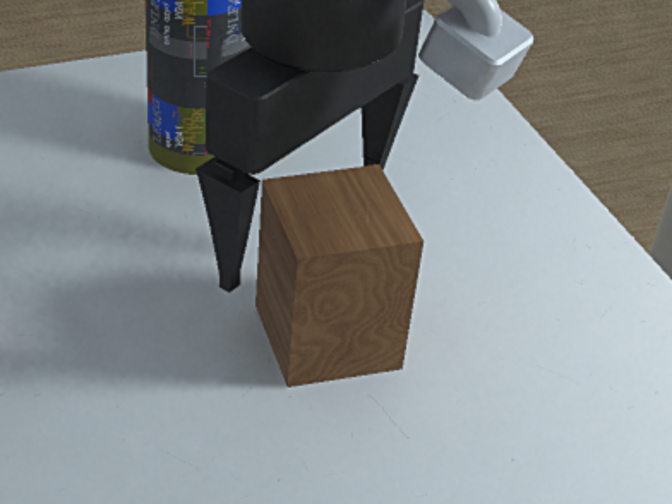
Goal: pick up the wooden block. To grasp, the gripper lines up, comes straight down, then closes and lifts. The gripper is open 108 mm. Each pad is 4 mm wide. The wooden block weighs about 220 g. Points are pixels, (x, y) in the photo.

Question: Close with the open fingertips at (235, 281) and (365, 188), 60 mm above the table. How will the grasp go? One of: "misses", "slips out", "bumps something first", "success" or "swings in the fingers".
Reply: slips out
